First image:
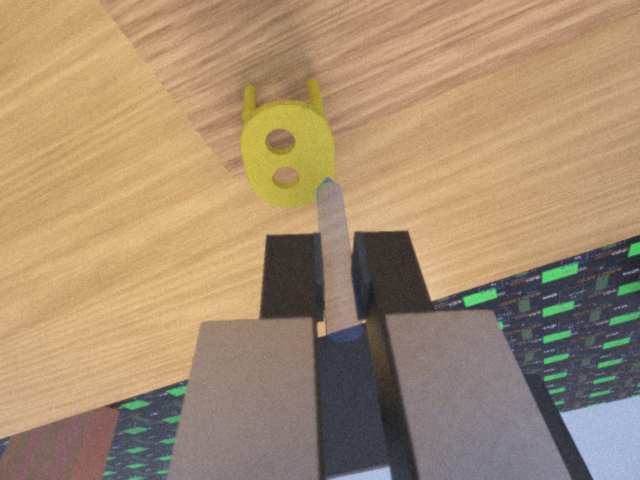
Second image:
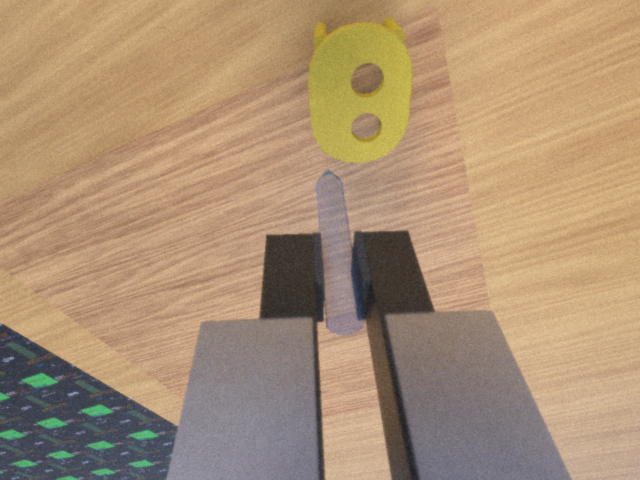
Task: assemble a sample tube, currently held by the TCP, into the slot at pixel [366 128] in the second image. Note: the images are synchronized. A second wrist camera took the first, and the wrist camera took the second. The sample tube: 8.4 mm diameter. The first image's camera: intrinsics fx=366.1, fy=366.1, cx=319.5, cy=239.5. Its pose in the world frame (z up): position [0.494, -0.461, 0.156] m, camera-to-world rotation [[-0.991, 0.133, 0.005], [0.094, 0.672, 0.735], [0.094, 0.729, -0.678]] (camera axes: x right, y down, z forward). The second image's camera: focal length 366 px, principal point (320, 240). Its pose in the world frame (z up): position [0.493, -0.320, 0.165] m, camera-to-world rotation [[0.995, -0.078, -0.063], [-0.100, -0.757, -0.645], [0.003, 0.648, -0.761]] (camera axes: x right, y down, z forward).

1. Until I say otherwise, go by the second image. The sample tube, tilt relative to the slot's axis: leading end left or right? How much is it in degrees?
left, 2.0°
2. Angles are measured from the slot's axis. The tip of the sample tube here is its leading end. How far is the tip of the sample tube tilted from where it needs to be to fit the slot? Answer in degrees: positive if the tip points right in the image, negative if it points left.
-2.0°
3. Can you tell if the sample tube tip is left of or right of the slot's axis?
left
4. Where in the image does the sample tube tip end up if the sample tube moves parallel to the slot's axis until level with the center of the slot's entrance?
(326, 135)
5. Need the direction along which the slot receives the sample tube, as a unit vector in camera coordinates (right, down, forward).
[0.00, -0.65, 0.76]
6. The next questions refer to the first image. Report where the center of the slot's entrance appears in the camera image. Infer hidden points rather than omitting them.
(280, 142)
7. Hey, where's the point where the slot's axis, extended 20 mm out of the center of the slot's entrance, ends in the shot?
(281, 172)
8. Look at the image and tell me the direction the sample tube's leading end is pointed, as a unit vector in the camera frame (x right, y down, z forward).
[-0.05, -0.69, 0.72]
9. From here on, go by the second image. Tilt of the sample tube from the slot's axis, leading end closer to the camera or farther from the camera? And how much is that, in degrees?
closer, 3.7°
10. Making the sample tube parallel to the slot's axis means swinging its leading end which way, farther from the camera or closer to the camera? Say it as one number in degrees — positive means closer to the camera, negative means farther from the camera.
-3.7
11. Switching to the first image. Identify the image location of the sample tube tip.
(327, 179)
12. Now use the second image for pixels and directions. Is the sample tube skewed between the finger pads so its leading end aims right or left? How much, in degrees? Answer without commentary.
0.0°
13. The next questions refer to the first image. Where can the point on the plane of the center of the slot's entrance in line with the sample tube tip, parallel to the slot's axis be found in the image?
(319, 134)
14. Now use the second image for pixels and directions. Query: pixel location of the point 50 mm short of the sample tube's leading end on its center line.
(341, 289)
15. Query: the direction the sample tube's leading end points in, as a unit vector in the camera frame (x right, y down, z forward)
[-0.05, -0.69, 0.72]
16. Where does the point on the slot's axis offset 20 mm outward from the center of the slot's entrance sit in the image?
(372, 151)
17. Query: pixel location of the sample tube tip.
(327, 172)
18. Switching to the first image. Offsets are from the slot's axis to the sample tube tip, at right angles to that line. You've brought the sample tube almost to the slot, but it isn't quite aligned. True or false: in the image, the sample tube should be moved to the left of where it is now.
True
